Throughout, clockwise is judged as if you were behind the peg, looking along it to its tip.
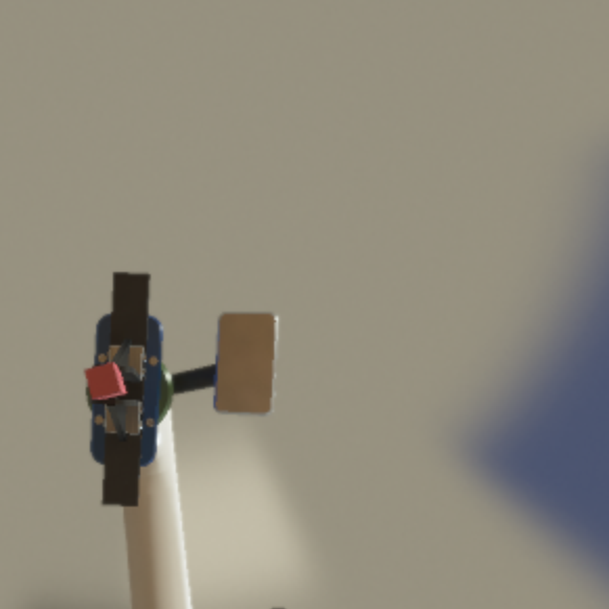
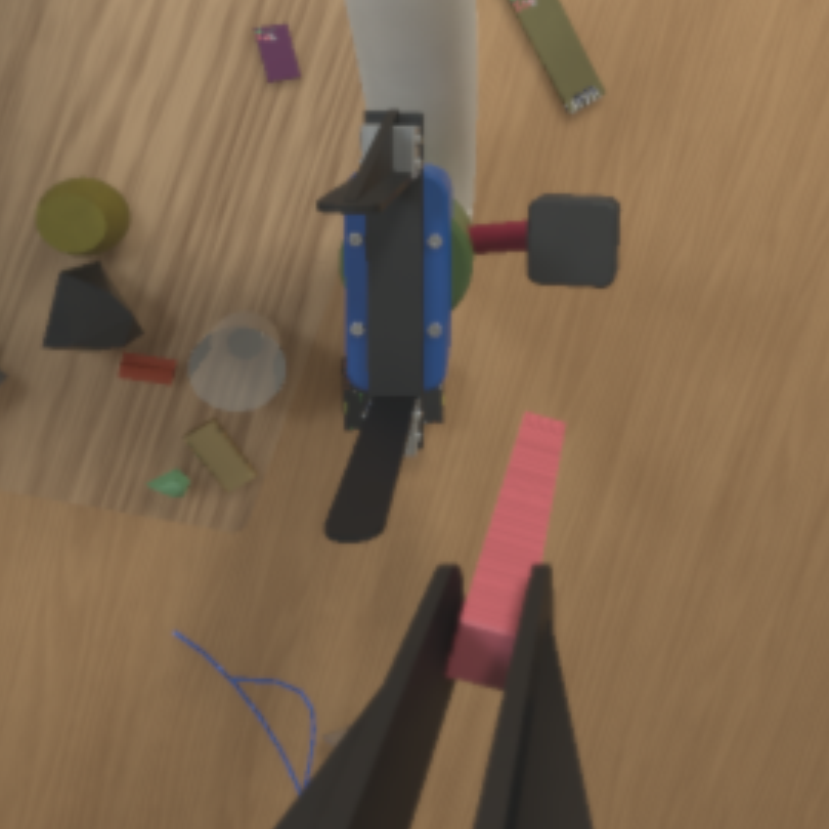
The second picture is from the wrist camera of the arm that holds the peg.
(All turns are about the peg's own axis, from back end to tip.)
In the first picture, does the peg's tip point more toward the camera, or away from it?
Toward
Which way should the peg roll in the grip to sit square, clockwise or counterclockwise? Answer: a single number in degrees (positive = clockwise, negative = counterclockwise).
-17.9
